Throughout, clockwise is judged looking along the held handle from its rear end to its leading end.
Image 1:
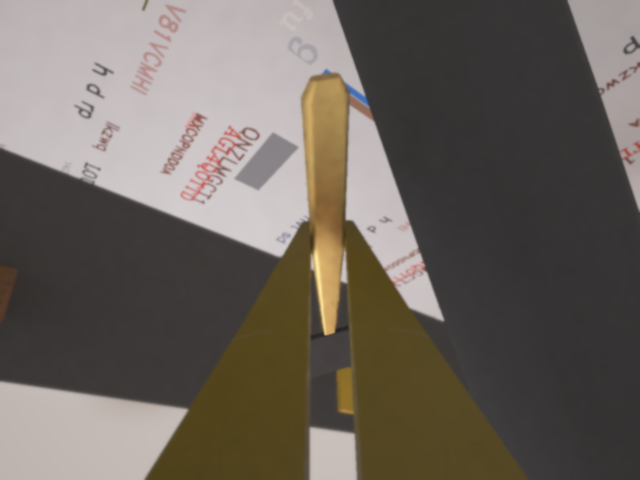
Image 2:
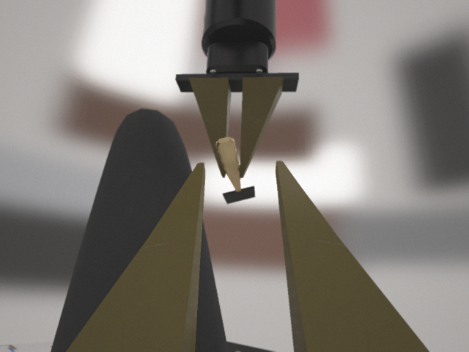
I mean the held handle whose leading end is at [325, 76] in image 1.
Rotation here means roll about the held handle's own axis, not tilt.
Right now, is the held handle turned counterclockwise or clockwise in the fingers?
Clockwise
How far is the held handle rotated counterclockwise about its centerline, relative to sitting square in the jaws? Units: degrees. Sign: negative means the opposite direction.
-16
